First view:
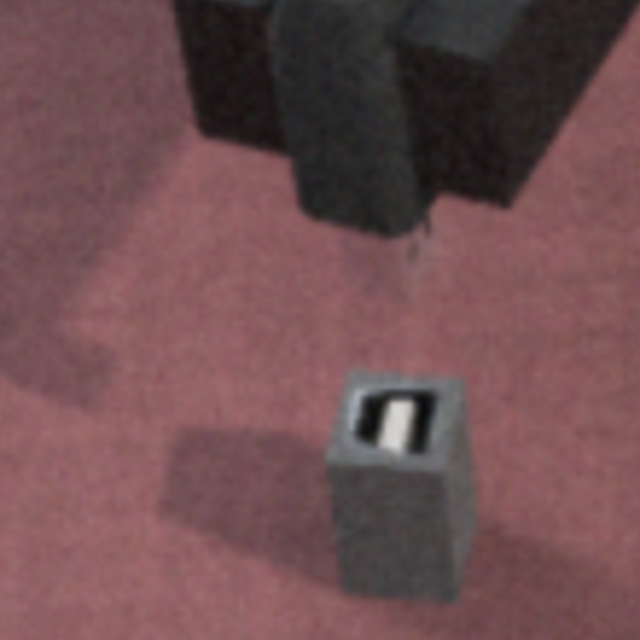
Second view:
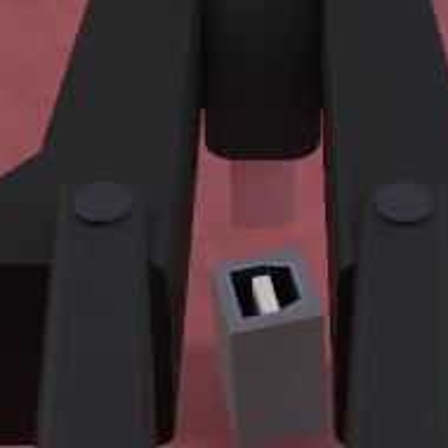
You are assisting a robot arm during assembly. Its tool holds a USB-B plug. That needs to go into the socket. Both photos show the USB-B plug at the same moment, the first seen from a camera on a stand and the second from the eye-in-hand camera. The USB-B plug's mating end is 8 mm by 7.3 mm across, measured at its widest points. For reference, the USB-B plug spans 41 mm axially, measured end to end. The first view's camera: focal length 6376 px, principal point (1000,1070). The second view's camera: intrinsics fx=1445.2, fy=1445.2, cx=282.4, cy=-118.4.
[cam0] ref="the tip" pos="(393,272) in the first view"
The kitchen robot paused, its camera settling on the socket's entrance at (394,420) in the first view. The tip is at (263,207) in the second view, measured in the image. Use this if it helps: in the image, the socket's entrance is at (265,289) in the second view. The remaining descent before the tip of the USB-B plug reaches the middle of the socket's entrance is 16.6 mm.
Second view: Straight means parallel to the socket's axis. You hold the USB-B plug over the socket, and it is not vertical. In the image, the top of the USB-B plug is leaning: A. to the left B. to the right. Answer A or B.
B
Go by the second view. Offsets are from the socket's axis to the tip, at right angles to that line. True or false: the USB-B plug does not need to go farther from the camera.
False
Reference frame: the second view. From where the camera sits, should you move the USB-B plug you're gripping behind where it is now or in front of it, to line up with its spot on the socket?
Behind
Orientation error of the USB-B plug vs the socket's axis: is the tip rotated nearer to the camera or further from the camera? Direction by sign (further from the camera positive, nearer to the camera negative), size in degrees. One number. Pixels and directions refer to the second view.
-1
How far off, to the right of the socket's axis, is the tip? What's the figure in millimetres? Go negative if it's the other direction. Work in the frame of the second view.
0.3
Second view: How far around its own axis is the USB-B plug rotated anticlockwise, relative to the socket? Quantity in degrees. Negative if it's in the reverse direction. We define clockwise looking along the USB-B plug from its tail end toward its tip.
-14
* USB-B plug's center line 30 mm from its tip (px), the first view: (354,47)
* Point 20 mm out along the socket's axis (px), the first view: (378,278)
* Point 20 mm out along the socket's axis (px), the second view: (258,163)
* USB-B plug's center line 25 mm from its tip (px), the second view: (262,29)
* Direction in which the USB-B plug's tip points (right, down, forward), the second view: [0.00, 0.89, 0.46]
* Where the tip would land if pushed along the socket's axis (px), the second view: (269,312)
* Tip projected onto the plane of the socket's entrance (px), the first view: (406,390)
